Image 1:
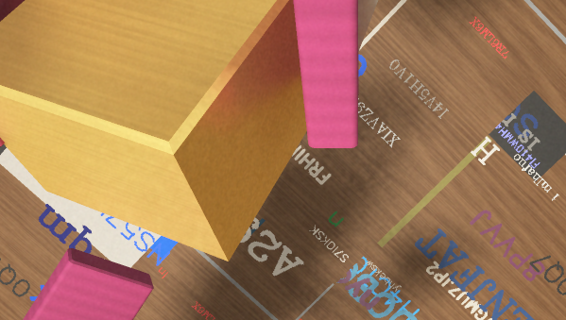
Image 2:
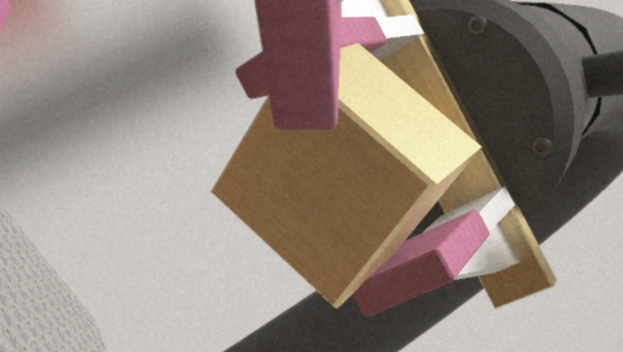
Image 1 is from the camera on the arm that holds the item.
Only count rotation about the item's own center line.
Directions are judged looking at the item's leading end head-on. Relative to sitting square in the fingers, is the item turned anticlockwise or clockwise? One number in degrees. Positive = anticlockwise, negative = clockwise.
22.7
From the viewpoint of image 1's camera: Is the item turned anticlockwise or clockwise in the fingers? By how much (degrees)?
22.7° clockwise
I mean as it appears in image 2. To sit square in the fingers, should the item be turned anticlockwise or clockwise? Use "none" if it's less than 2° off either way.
Clockwise
